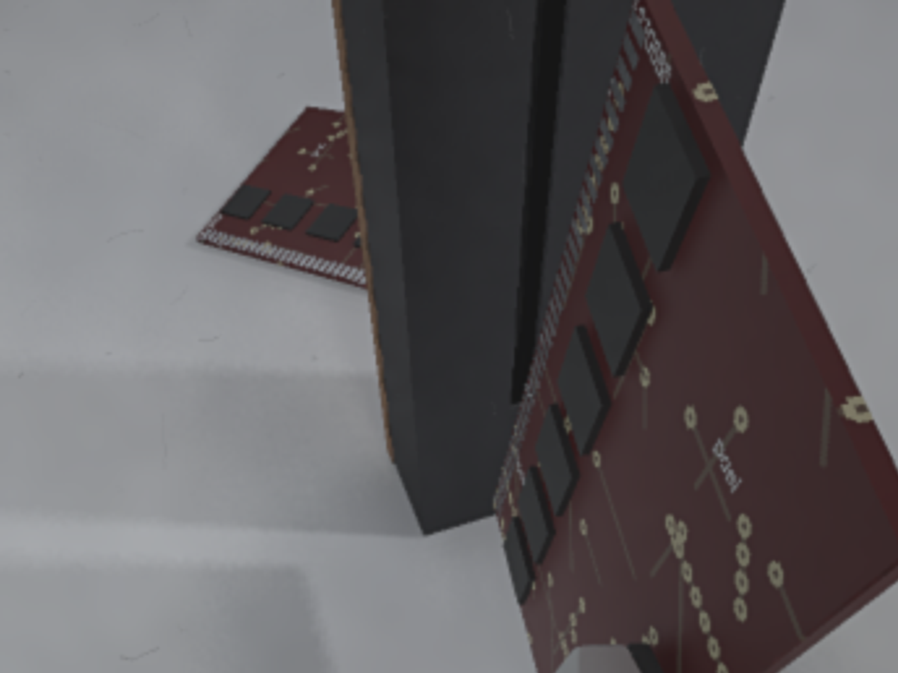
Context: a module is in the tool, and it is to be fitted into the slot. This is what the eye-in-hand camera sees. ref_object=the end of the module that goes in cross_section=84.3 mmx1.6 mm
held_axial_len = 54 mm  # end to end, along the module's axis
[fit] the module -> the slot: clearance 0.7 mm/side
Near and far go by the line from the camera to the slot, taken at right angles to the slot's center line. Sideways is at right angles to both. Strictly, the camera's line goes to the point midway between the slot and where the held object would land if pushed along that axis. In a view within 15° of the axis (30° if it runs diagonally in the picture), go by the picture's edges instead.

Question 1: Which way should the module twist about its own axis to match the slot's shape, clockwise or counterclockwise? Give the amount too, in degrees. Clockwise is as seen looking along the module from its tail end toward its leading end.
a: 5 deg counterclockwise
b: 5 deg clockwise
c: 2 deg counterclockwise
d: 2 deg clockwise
a

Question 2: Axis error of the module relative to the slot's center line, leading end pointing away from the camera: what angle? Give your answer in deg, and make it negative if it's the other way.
-2

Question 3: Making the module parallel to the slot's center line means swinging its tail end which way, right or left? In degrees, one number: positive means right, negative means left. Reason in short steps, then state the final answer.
Leading end at (547, 330)
30 mm back along its center line: (613, 539)
If it were straight, that would be at (656, 518)
The difference has a component of 48.1 px left
At about 10.64 px/mm, that's 48.1 / 10.64 = 4.5 mm
Its tail end leans asin(4.5 / 30) = 9° that way, so its leading end points right
Answer: 9

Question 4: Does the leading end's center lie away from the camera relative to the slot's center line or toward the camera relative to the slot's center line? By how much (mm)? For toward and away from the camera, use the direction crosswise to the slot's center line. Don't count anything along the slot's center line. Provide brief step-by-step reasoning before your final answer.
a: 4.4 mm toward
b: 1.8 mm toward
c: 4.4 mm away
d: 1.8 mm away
Leading end at (547, 330), slot at (538, 184)
Gap along the axis ≈ 17.5 mm
Pushed straight in, it lands at (496, 242)
Its miss has a component of 23.5 px away from the camera
Scale that way ≈ 5.4 px/mm
Offset = 23.5 / 5.4 = 4.4 mm
Answer: c

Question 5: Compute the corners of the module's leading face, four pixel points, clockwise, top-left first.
(630, 7), (651, 2), (504, 493), (494, 495)

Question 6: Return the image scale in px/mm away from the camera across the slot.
5.7

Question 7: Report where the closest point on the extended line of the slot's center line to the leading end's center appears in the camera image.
(596, 272)
